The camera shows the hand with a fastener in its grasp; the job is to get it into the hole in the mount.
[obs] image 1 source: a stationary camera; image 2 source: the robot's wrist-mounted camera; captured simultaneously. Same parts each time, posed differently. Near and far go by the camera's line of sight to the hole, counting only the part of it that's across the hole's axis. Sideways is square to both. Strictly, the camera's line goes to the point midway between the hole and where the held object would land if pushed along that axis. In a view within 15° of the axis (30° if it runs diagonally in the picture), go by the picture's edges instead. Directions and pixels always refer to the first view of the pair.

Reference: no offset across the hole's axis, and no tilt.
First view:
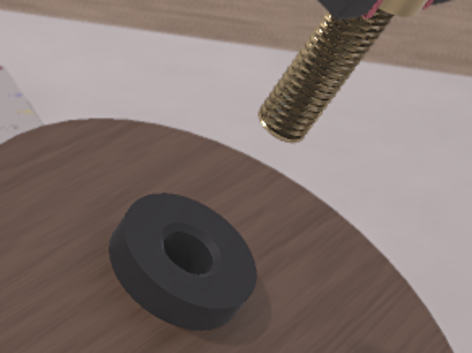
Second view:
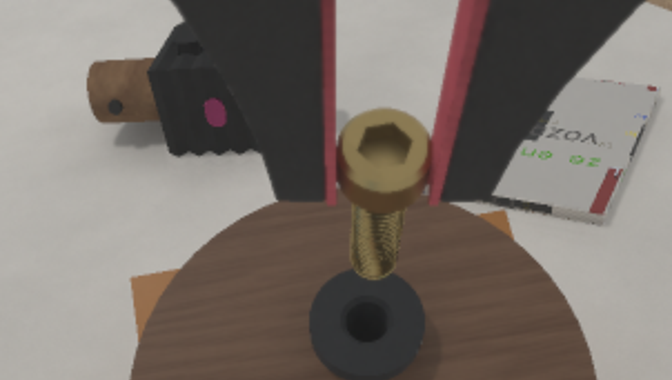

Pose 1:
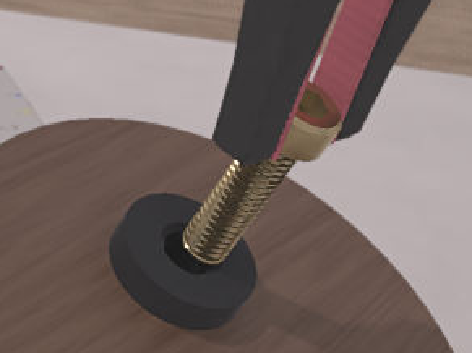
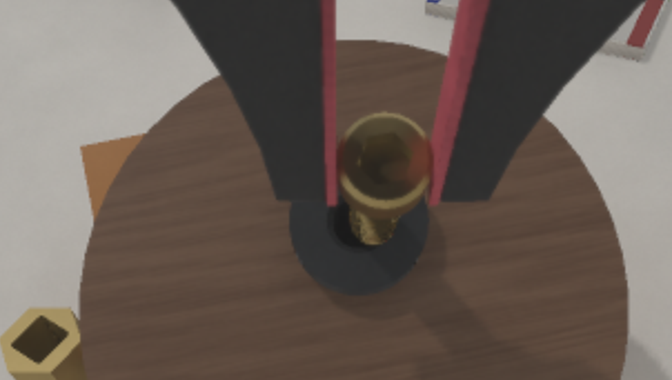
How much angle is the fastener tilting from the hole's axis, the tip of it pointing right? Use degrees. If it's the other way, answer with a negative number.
0.0
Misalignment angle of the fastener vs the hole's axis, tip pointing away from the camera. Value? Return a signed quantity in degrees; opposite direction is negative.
0.0
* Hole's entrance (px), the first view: [191, 248]
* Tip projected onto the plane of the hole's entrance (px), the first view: [202, 246]
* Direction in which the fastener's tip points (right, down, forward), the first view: [-0.43, 0.69, 0.59]

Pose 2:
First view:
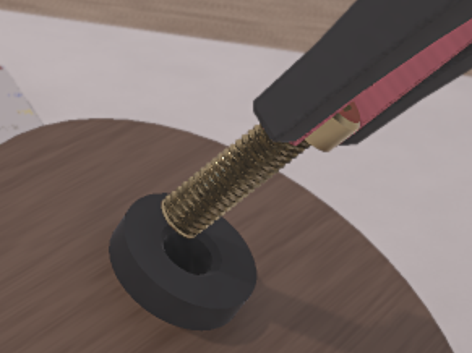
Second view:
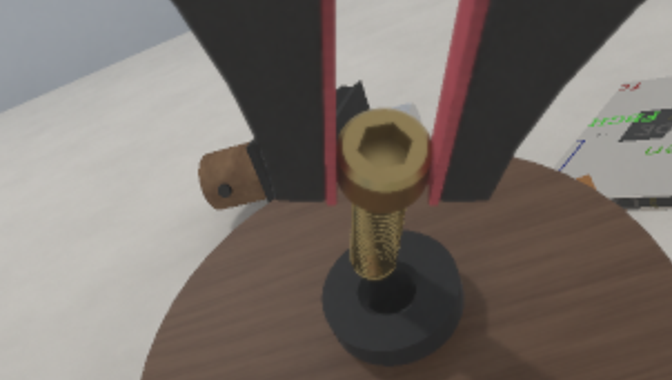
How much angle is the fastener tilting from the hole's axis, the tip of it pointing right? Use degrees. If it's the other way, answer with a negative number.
-14.9
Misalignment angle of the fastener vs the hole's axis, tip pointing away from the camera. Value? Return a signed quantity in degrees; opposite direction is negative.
-11.0
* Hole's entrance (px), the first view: [191, 248]
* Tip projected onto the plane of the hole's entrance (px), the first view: [168, 232]
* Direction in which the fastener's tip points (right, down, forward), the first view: [-0.69, 0.59, 0.43]

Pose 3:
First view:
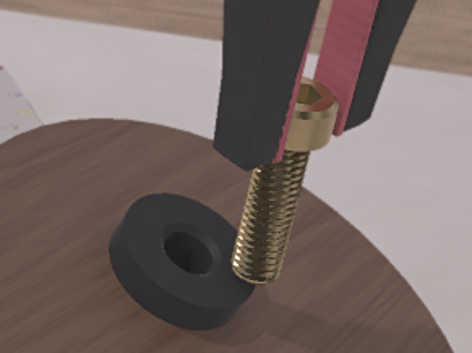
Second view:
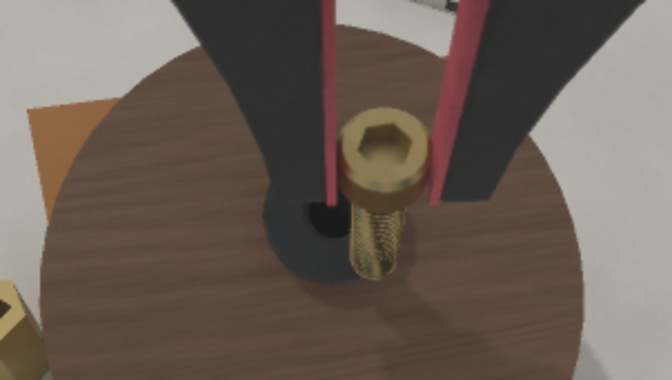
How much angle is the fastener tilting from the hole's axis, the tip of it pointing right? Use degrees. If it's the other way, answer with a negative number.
19.0
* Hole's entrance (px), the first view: [191, 248]
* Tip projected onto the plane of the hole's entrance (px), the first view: [248, 278]
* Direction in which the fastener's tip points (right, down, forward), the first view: [-0.14, 0.84, 0.53]

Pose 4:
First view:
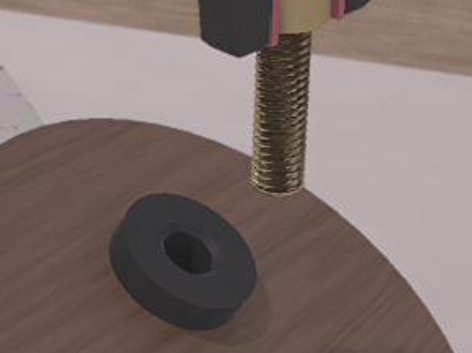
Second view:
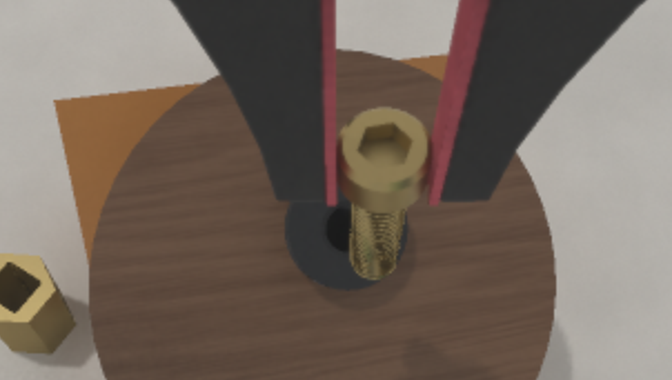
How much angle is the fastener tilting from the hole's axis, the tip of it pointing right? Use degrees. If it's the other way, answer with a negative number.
29.1
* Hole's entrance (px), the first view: [191, 248]
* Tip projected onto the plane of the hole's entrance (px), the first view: [210, 274]
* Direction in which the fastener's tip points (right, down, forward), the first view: [0.02, 0.88, 0.47]
